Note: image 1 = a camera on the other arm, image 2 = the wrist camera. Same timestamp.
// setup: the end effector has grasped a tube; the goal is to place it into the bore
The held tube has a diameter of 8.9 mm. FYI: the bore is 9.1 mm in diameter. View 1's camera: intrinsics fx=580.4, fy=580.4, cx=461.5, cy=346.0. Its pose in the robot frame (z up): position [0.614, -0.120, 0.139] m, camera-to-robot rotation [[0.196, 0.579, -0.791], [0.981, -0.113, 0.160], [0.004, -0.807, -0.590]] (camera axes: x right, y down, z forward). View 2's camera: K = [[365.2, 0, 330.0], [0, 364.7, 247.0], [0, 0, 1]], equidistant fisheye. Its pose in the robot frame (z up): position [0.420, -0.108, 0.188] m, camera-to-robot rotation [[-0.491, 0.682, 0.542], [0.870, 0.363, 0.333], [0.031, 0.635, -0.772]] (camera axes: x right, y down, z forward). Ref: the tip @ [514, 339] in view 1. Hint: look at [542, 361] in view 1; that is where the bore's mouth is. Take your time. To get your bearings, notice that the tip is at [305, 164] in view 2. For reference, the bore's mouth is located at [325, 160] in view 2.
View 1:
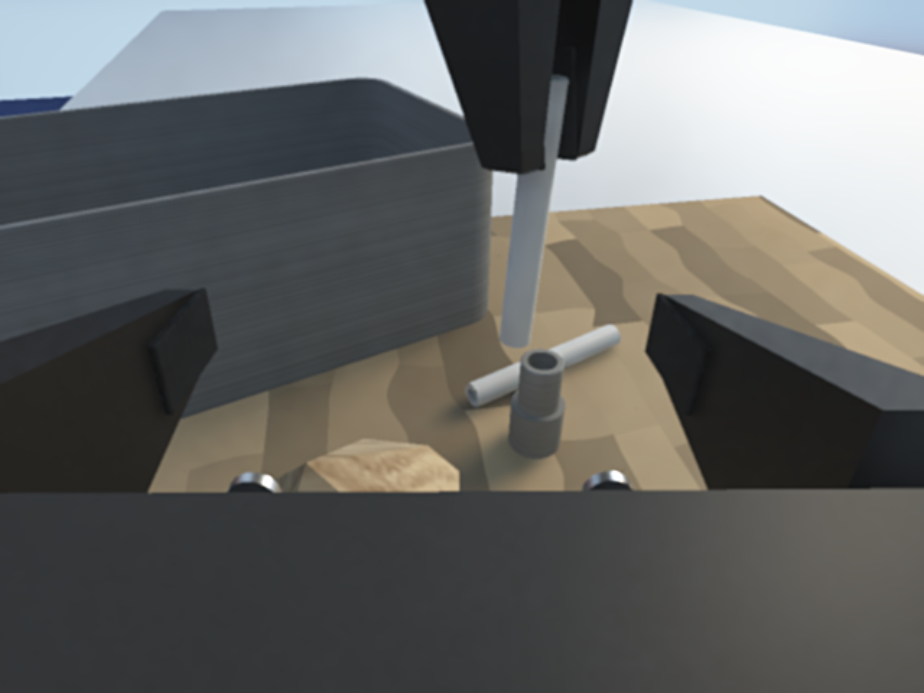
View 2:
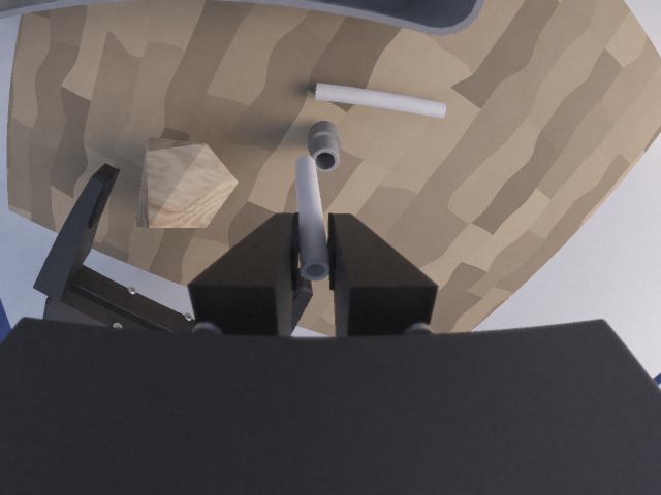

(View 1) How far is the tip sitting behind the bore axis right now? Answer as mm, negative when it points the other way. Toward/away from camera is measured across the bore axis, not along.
-5

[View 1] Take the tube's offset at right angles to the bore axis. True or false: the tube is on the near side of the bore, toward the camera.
True

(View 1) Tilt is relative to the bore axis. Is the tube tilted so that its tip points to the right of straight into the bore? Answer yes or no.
no

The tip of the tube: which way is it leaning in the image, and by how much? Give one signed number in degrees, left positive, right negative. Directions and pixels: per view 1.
3°

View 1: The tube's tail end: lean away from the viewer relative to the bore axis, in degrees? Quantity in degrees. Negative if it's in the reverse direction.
3

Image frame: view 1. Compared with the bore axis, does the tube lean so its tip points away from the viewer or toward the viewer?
Toward

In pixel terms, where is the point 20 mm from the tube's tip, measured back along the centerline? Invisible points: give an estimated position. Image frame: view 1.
[522, 276]

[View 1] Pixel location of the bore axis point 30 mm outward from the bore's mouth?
[552, 272]

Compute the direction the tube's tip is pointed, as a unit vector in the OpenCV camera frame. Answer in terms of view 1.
[-0.06, 0.83, 0.55]

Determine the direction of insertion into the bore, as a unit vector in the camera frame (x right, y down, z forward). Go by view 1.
[0.00, 0.81, 0.59]

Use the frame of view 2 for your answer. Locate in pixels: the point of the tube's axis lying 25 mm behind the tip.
[307, 193]

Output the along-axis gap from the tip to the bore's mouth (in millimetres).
10 mm

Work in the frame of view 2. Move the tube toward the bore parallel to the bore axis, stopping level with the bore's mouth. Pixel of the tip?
[305, 154]

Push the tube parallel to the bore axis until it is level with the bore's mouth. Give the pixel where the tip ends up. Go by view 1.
[512, 367]

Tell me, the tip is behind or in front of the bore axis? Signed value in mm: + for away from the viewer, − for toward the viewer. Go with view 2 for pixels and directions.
-3
